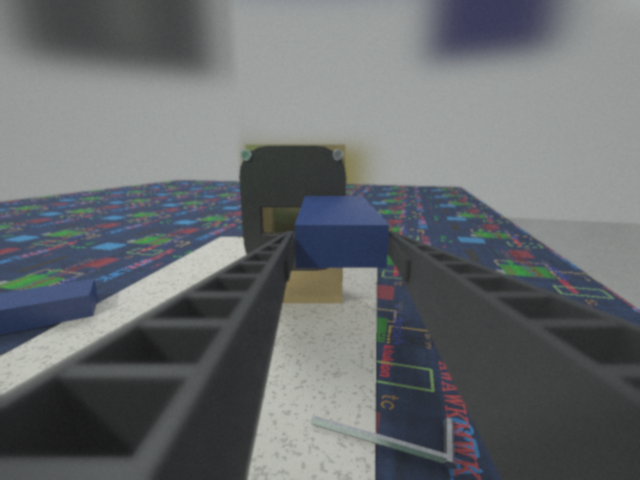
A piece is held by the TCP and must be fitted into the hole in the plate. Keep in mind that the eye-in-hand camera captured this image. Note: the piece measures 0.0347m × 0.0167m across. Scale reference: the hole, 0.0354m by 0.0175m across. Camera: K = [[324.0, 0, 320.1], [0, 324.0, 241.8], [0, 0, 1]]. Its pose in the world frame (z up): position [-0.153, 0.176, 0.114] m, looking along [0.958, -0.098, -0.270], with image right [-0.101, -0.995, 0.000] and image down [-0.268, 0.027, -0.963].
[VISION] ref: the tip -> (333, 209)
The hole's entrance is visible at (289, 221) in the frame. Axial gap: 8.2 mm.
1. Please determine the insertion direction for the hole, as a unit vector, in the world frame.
[0.99, -0.10, 0.00]
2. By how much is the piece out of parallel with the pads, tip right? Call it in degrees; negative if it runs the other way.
0
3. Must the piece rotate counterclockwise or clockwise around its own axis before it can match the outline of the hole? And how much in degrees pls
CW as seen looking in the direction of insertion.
0°
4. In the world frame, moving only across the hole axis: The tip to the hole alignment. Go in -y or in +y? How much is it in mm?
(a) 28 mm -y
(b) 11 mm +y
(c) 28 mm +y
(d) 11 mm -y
c
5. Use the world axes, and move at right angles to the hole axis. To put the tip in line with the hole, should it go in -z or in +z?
-z
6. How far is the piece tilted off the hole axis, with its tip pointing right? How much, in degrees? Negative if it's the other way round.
0
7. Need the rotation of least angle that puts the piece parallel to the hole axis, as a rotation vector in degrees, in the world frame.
[0, 0, 0]
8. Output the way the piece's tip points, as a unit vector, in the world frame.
[0.99, -0.10, 0.00]
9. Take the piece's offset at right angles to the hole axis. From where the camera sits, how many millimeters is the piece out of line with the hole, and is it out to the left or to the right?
28 mm, to the right
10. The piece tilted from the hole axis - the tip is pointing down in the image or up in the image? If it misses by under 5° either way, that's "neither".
neither
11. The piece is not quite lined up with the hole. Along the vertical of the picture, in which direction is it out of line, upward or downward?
Upward
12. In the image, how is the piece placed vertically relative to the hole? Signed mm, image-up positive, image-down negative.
+9 mm
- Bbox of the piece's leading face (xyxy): [304, 196, 362, 223]
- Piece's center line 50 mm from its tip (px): (337, 228)
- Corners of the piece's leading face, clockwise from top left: (304, 196), (362, 196), (361, 223), (305, 223)
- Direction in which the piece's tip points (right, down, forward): [0.00, -0.27, 0.96]
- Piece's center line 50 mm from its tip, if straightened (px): (337, 228)
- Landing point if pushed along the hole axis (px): (333, 207)
